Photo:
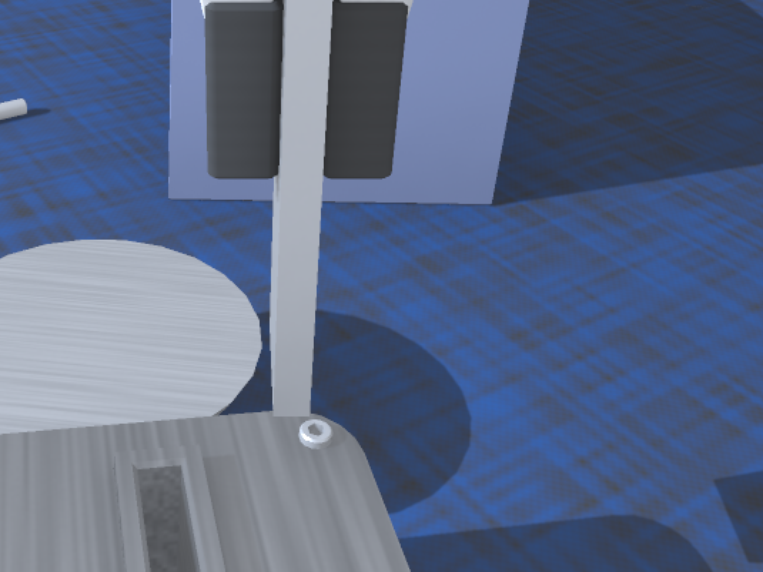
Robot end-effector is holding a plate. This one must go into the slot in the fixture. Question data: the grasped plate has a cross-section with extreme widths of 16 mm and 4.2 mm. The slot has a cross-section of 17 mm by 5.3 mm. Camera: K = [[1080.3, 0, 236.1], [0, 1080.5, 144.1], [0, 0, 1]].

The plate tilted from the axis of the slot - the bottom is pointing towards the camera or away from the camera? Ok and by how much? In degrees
Away, 3 degrees

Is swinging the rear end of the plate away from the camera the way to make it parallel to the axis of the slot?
Yes

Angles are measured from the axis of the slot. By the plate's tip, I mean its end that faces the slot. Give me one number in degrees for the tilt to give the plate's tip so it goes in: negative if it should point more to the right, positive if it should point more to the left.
+2°

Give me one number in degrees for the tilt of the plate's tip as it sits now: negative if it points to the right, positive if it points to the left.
-2°

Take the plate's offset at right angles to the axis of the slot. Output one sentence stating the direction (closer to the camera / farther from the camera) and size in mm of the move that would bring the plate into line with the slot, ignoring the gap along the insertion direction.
Move it 16 mm closer to the camera.

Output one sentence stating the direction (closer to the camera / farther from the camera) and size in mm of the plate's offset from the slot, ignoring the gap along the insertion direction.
The plate is 16 mm farther from the camera.

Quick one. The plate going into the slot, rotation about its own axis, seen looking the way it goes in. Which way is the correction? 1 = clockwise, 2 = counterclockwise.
2

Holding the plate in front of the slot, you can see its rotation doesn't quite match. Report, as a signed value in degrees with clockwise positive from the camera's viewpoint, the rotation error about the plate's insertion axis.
+10 degrees

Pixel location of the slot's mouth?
[167, 518]

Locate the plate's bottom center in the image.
[288, 370]

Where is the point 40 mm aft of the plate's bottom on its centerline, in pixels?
[300, 79]

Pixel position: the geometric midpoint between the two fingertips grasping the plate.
[298, 160]

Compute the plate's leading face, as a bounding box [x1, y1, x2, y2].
[269, 328, 309, 417]

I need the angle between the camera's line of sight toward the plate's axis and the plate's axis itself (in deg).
48 degrees

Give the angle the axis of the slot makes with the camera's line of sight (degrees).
43 degrees

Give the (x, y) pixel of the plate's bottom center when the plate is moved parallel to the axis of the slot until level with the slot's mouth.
[283, 424]

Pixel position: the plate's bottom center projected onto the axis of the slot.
[169, 460]
